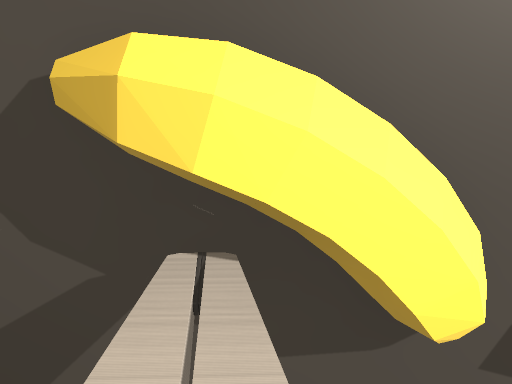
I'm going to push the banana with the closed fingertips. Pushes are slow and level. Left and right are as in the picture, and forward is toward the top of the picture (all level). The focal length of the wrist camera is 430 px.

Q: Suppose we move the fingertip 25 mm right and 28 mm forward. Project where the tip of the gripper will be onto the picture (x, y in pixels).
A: (301, 156)

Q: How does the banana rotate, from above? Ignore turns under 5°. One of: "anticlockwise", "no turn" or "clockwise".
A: clockwise

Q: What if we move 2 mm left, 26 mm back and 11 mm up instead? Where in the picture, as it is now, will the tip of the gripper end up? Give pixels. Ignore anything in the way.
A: (197, 361)

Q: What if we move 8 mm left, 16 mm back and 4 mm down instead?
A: (179, 297)

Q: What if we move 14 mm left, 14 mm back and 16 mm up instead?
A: (143, 342)

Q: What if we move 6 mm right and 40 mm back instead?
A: (227, 366)
